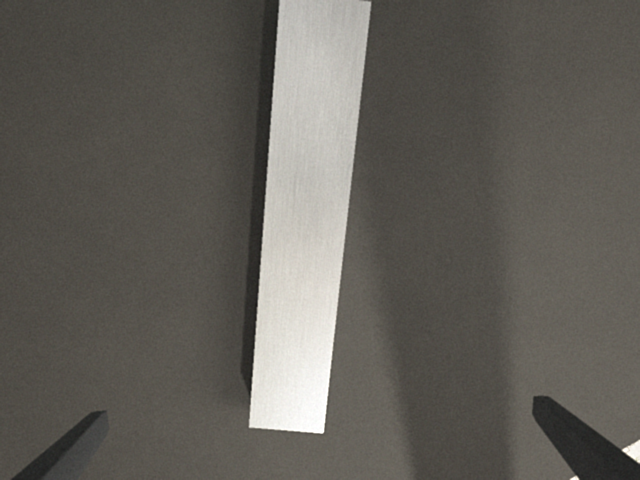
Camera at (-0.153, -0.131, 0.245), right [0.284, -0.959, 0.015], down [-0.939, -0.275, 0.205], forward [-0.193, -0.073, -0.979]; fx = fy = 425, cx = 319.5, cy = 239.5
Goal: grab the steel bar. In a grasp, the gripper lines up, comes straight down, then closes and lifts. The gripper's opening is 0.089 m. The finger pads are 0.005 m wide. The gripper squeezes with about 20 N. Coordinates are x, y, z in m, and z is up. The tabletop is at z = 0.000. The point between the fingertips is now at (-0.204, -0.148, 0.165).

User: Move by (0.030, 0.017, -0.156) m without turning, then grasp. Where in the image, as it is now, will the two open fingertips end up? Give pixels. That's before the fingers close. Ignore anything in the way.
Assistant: (221, 190) and (382, 185)

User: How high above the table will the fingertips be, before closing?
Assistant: 0.009 m

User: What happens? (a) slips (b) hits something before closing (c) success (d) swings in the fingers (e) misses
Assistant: d
